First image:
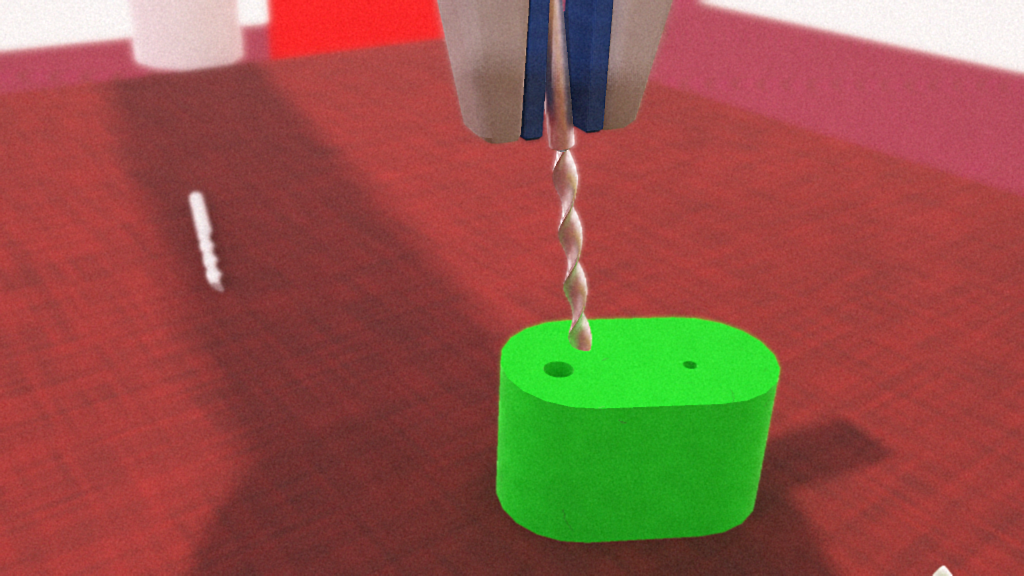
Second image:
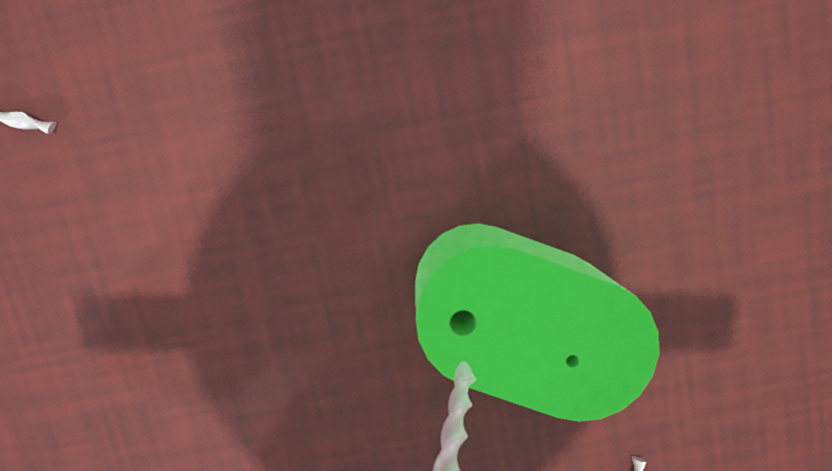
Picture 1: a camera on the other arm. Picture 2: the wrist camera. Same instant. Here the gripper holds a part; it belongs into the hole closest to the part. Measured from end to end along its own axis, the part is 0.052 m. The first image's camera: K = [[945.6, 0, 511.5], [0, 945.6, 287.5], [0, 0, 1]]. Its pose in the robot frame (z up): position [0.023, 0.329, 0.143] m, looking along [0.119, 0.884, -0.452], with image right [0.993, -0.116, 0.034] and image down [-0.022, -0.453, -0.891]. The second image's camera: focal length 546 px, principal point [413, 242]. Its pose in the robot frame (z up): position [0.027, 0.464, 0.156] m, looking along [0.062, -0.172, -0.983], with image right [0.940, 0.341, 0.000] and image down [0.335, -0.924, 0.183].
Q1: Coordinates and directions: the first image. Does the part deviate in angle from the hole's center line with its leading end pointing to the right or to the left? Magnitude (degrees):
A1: 8 deg right
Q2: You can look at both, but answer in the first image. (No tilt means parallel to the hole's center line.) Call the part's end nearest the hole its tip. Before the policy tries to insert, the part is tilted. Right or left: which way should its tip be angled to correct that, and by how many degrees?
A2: Left, 8 degrees
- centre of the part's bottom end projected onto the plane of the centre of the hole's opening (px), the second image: [462, 353]
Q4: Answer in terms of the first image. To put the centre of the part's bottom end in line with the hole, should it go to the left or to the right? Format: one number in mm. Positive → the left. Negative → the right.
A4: 2.8
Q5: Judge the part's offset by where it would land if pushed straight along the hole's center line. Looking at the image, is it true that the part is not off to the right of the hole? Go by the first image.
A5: No
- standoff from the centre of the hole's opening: 6.5 mm
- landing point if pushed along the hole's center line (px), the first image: [577, 387]
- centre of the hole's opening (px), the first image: [558, 369]
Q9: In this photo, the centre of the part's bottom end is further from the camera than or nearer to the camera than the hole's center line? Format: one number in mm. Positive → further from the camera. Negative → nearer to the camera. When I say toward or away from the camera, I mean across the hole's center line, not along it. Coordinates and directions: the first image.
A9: -4.4
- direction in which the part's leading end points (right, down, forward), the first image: [0.11, 0.84, 0.53]
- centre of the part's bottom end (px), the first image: [580, 346]
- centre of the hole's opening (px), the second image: [462, 323]
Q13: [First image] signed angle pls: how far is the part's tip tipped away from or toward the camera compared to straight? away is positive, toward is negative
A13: +6°
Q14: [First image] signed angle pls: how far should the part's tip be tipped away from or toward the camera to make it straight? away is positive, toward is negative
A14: -6°
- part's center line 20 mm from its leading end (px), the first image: [568, 213]
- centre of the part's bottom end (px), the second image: [466, 370]
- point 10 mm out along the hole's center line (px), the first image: [562, 306]
